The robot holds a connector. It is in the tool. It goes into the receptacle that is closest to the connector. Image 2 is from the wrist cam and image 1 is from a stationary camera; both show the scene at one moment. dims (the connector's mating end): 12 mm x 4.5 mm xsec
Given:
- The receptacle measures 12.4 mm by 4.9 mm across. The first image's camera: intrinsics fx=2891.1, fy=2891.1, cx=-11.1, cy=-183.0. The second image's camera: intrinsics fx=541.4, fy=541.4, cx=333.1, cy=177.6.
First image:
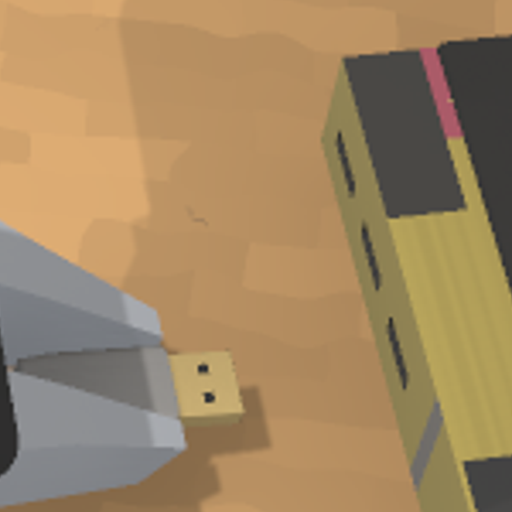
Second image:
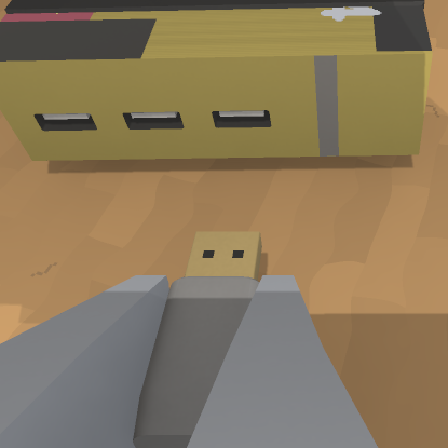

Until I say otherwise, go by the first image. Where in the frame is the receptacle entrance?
(397, 353)

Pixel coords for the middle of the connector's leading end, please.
(234, 386)

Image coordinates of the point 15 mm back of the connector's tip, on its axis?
(151, 392)

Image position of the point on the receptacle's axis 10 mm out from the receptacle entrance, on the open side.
(341, 360)

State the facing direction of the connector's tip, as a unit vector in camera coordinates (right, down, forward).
[0.97, -0.03, 0.22]

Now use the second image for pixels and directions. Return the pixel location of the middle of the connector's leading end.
(229, 238)

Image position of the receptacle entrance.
(241, 119)

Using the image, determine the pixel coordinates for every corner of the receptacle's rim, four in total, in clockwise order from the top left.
(211, 111), (269, 110), (271, 127), (215, 128)

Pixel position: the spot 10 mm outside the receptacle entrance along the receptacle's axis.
(236, 152)

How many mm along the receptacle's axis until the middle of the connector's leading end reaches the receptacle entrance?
28.6 mm

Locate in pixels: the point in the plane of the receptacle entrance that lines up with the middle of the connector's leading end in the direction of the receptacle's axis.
(246, 134)

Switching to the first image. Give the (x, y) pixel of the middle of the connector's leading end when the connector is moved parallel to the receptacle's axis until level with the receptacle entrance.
(393, 366)

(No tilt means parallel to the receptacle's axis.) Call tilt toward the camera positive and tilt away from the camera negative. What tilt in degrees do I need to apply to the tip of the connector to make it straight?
+6°

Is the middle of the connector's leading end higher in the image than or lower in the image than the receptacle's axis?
lower

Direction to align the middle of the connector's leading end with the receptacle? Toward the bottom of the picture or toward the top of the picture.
up

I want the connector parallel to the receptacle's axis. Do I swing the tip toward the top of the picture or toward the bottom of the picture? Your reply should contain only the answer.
up

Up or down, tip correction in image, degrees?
Up 3°

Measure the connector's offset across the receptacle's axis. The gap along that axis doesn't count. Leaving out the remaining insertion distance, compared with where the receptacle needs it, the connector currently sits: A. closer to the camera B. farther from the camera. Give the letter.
B

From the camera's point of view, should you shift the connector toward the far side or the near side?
The near side

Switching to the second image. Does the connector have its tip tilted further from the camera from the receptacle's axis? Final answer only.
yes
